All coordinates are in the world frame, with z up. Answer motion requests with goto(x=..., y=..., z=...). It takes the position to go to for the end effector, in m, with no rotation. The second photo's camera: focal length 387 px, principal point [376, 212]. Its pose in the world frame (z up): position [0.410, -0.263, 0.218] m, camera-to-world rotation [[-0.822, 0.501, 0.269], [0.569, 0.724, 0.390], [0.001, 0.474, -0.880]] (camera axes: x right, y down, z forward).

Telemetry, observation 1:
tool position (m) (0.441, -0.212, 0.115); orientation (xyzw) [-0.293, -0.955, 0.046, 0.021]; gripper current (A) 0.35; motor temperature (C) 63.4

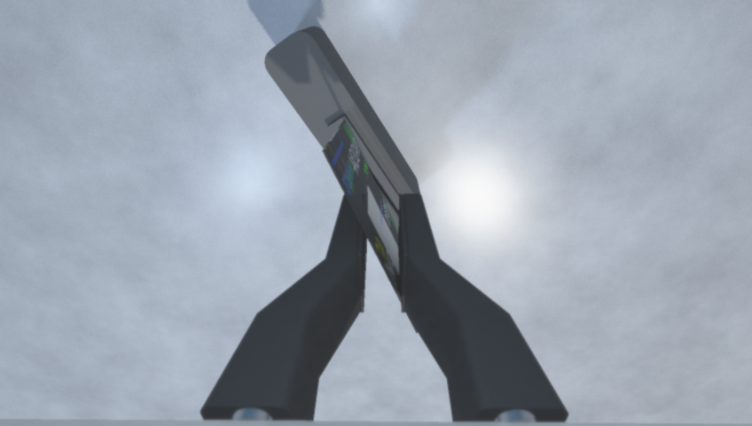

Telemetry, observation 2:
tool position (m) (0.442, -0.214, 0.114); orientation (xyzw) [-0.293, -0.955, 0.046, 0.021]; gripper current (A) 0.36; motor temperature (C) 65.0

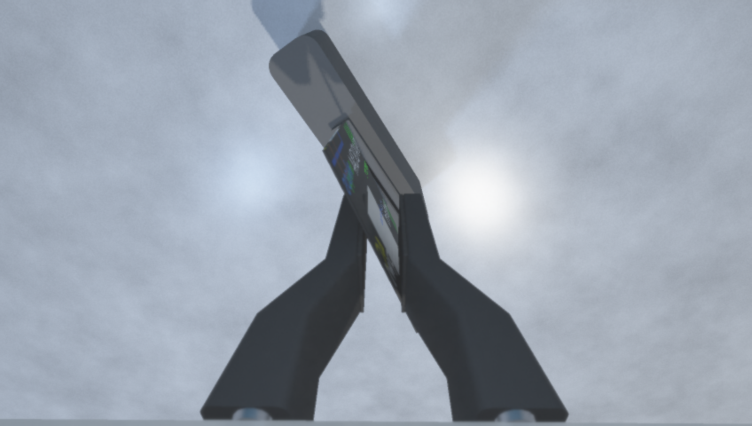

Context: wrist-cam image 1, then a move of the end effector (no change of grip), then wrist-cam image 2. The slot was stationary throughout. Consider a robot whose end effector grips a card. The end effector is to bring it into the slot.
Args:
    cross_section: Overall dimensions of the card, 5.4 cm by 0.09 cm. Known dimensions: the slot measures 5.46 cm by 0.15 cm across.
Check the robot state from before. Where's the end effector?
(0.442, -0.214, 0.114)
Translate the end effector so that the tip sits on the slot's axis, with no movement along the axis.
goto(x=0.443, y=-0.208, z=0.114)
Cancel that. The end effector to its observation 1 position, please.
goto(x=0.441, y=-0.212, z=0.115)
